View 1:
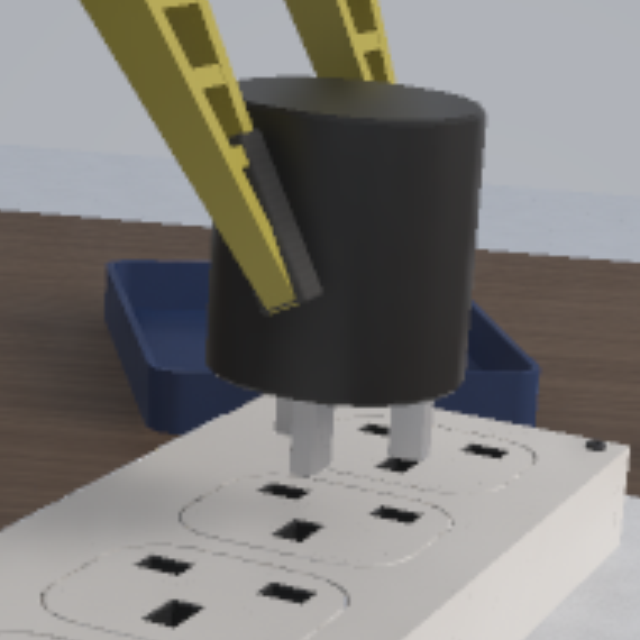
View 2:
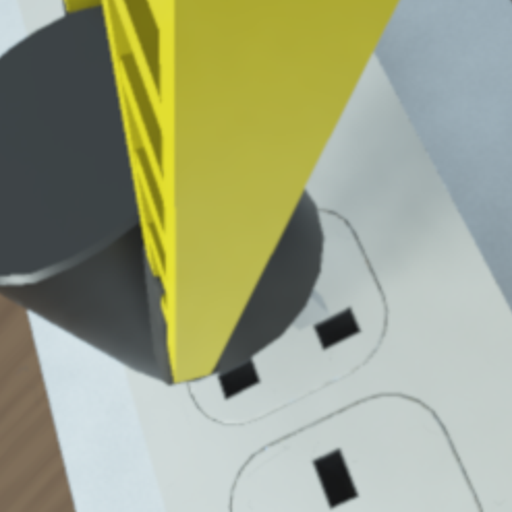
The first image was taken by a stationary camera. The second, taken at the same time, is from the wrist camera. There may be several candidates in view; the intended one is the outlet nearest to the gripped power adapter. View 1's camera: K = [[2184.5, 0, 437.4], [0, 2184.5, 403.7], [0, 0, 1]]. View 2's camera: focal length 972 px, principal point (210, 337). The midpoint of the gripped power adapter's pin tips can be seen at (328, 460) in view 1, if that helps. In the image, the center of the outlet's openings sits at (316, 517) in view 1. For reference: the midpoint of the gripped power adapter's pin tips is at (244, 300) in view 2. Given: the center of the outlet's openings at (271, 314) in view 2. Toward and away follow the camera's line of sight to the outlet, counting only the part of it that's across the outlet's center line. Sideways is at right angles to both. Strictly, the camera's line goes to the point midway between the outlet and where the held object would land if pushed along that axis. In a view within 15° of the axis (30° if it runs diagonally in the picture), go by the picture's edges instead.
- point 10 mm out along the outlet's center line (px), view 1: (320, 463)
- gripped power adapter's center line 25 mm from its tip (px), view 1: (337, 320)
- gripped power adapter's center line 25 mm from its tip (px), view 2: (182, 248)
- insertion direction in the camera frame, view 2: [0.44, 0.32, 0.84]
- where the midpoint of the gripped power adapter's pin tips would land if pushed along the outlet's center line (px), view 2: (266, 319)
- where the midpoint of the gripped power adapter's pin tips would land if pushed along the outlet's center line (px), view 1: (324, 518)
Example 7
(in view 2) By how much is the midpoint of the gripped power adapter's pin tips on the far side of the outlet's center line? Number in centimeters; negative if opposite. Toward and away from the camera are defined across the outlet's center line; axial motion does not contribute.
0.01
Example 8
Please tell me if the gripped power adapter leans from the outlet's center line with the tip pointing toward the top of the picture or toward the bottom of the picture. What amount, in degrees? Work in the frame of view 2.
0.0 degrees
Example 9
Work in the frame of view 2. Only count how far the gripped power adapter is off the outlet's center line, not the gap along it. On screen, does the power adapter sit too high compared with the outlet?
No
